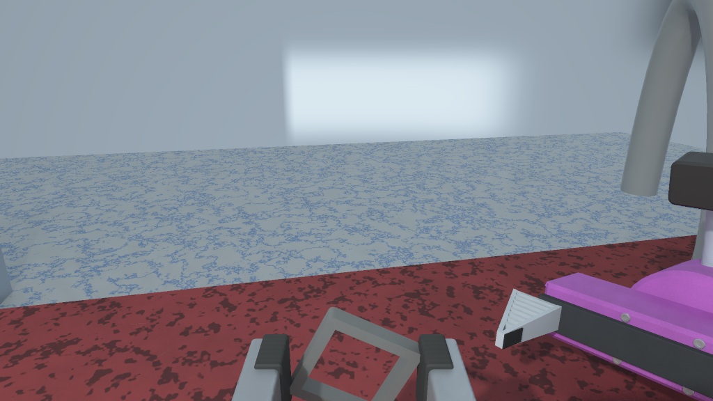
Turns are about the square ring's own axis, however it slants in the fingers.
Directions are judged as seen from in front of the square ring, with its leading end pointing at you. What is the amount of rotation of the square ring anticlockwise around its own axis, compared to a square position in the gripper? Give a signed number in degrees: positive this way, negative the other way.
+26.5
